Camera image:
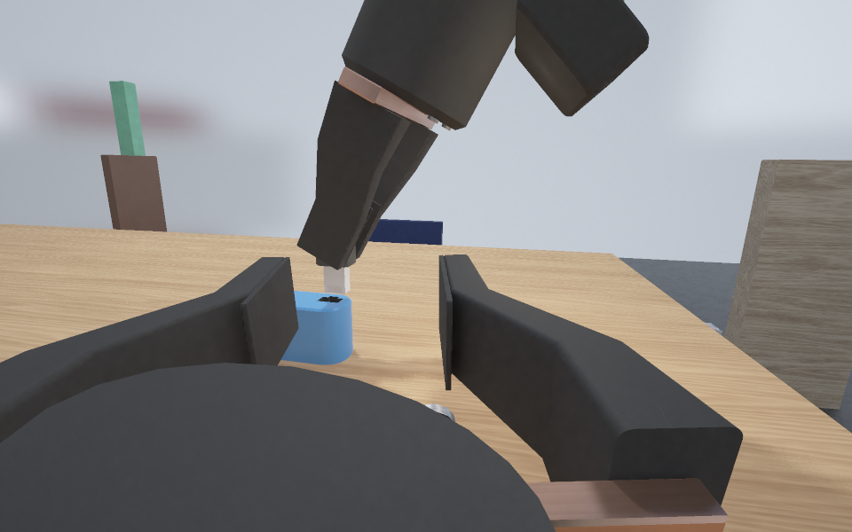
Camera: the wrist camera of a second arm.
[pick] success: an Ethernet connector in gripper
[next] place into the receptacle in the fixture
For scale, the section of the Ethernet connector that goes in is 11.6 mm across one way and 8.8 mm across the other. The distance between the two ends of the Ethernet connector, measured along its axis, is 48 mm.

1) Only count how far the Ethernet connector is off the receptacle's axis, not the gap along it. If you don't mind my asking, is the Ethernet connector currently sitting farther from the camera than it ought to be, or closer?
closer
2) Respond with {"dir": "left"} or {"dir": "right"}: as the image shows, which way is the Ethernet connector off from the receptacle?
{"dir": "right"}
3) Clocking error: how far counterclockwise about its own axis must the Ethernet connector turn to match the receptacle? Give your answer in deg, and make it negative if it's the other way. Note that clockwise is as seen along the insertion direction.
0
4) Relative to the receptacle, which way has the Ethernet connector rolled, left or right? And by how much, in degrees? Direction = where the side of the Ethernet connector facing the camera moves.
0°
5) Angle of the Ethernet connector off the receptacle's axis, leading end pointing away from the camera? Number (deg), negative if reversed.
0
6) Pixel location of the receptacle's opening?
[330, 299]
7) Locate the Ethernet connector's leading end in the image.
[337, 291]
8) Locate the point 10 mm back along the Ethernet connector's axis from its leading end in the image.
[336, 273]
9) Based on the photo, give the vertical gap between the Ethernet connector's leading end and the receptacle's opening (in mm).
6 mm
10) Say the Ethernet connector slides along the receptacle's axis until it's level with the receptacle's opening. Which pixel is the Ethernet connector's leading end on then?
[337, 302]
